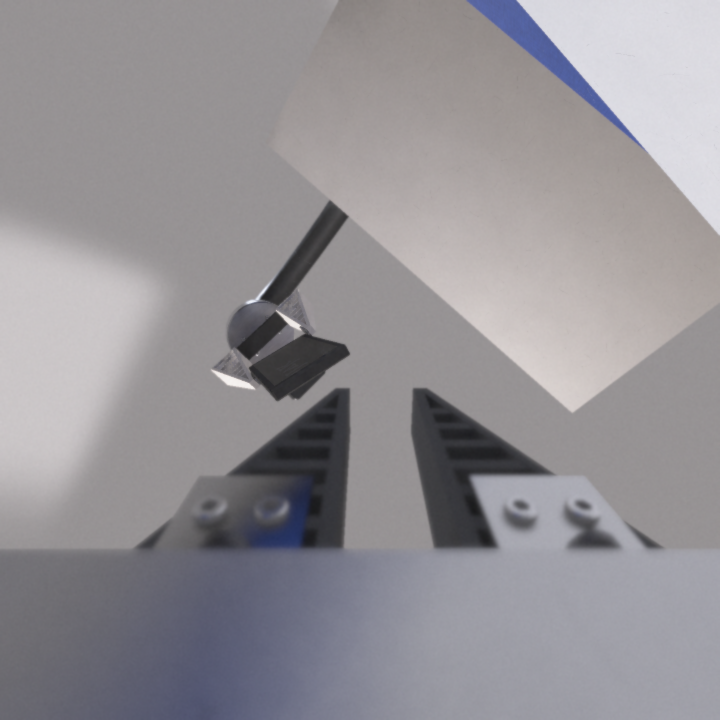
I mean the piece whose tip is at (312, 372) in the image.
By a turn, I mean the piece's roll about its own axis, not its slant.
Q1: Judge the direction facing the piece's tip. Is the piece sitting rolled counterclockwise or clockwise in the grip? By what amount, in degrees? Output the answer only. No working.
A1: Clockwise, 13.5°
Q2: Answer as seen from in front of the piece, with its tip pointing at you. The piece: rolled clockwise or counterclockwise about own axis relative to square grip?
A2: Clockwise
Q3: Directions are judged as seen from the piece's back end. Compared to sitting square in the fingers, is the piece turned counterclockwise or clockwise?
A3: Counterclockwise
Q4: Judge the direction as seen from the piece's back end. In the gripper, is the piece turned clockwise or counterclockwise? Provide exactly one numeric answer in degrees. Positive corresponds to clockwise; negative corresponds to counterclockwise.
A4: -13.5
